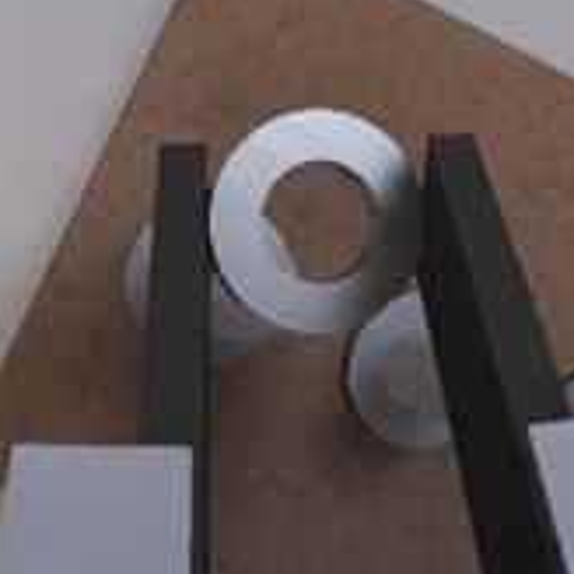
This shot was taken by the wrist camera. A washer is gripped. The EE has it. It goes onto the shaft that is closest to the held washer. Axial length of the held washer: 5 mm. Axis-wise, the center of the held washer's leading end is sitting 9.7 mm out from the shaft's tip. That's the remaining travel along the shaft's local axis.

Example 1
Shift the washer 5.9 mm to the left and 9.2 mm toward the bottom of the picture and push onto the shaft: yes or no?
Yes. It's already straight, so go ahead.
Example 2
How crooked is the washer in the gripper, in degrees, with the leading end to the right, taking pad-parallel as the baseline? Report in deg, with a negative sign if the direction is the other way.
-12
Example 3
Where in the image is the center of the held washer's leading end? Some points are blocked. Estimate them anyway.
(310, 222)
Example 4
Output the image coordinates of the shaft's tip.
(251, 288)
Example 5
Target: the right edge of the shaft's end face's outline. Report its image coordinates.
(291, 287)
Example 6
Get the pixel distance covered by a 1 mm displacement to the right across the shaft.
6.9
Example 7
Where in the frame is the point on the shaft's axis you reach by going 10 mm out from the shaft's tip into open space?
(268, 291)
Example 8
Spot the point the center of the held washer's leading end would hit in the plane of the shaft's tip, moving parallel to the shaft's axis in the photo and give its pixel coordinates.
(291, 224)
